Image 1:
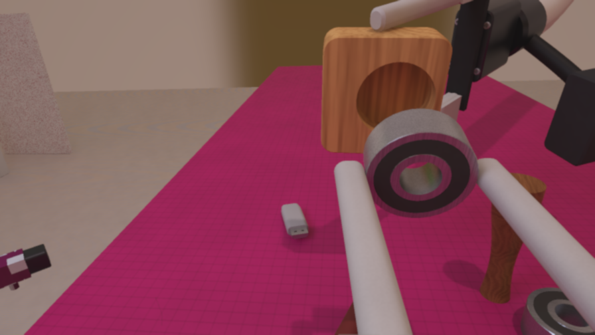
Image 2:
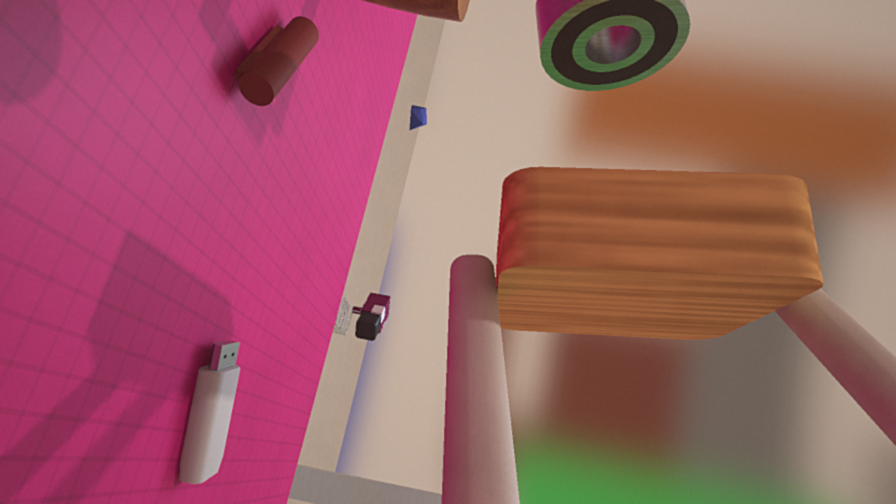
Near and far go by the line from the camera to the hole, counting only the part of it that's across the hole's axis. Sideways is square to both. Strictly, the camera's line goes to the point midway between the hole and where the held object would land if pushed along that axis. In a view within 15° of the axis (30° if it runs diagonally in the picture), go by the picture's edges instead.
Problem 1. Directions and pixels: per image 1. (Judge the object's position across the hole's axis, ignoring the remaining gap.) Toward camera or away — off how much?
2.5 mm away from the camera.
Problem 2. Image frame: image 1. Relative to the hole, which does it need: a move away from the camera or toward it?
toward
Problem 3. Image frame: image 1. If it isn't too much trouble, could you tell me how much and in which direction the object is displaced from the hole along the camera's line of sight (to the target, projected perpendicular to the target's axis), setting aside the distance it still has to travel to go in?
2.5 mm away from the camera
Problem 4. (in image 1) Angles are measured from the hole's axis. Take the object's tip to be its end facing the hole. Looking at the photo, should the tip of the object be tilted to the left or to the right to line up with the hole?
To the left.
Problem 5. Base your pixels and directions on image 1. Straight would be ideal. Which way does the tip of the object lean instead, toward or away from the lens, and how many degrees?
Toward the lens, 4°
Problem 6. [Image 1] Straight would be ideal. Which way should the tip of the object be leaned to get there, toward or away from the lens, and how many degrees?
Away from the lens, 4°
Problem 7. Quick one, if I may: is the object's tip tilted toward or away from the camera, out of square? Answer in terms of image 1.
Toward
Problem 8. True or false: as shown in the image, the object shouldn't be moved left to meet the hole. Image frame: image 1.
True
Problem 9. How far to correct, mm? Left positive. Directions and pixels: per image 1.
-1.0 mm
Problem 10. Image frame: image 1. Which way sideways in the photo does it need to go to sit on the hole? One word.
right
